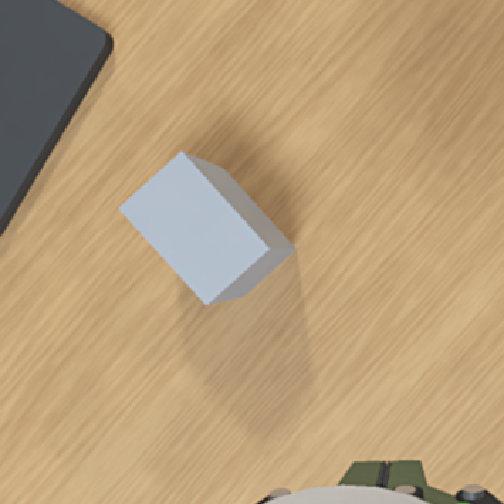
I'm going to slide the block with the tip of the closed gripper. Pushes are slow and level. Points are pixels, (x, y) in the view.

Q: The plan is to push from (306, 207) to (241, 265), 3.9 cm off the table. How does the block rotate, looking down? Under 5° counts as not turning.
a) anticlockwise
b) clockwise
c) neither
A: b
